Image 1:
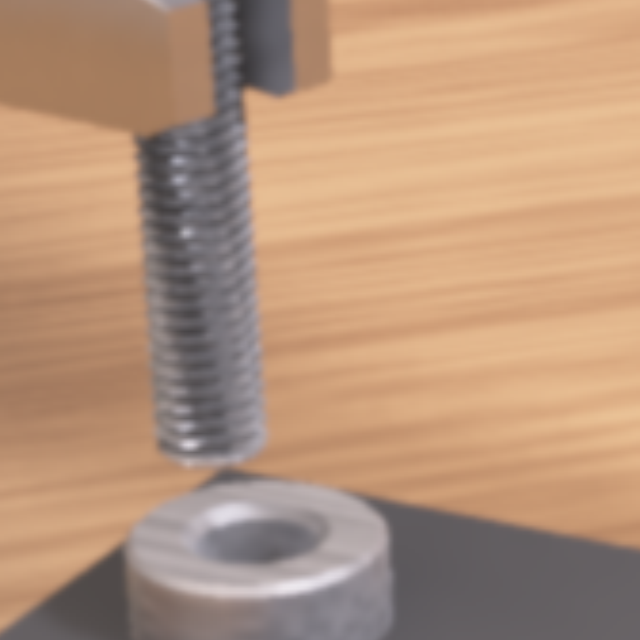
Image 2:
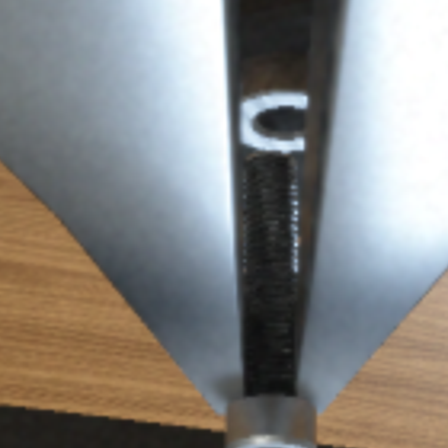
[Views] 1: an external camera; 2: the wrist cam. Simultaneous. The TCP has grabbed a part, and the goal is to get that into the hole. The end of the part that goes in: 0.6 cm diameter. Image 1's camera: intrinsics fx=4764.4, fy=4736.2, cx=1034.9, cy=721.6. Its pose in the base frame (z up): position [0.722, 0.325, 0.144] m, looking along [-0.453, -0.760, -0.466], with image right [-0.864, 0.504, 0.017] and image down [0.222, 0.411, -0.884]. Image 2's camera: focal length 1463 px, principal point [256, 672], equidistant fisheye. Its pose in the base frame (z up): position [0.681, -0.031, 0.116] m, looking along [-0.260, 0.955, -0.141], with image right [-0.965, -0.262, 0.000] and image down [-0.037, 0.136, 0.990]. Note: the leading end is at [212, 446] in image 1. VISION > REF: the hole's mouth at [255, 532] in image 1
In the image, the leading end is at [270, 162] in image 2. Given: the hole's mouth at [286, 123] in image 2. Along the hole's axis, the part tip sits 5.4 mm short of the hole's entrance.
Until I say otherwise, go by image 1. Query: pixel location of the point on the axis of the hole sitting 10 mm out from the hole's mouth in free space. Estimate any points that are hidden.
[244, 361]
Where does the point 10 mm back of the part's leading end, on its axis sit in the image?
[199, 271]
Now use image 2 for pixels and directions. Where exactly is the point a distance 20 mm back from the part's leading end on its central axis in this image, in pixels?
[270, 330]
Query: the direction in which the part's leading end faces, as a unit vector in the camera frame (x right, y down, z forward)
[0.00, -0.99, 0.14]
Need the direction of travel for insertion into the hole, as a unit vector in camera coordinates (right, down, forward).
[0.00, -0.99, 0.14]
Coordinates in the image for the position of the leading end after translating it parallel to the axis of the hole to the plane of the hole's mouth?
[269, 119]
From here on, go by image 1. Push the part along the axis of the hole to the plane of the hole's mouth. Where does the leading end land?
[218, 537]
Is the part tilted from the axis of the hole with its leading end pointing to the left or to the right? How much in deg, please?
0°
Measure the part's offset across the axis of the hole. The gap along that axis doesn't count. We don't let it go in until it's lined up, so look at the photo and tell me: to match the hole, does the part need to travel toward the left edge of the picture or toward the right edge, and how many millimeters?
Toward the right edge, 2.0 mm
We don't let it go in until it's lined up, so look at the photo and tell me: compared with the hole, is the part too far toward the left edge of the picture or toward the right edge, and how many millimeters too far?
Toward the left edge, 2.0 mm
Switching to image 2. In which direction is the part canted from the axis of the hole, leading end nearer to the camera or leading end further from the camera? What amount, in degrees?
0°
